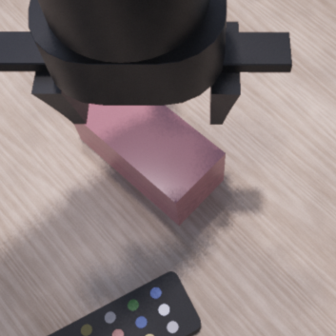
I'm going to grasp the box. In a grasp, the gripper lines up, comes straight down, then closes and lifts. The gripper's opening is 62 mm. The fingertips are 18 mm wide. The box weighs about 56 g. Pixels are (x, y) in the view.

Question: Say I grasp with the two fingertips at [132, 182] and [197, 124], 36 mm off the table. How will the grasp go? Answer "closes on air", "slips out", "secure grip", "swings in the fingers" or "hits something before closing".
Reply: secure grip
